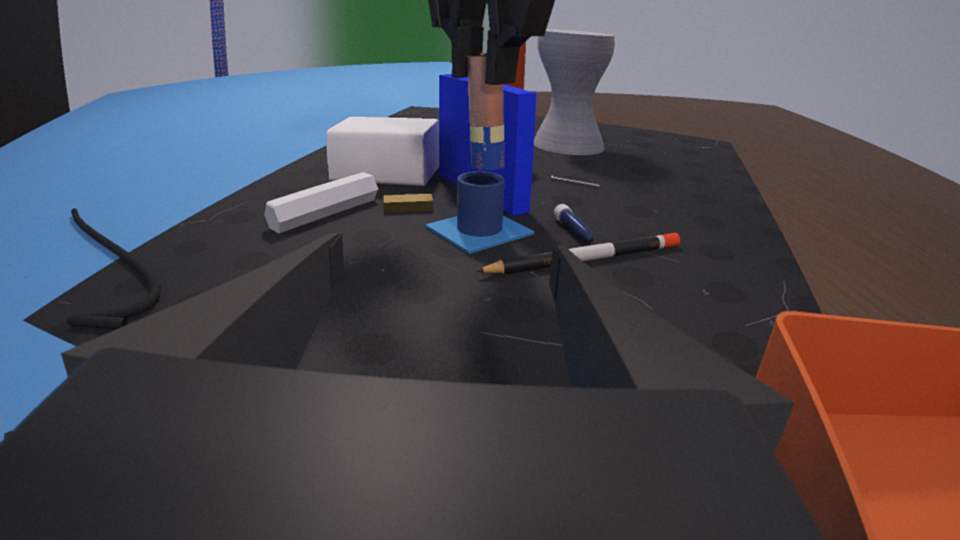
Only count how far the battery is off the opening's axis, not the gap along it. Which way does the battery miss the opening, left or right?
right
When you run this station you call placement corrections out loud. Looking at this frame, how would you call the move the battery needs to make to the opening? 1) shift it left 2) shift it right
1
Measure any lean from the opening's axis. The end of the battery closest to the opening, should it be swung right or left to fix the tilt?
It should be swung left.
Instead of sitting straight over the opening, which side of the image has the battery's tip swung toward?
Right
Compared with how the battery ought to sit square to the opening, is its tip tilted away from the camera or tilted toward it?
Toward it
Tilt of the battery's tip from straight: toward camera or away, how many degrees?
Toward, 3°
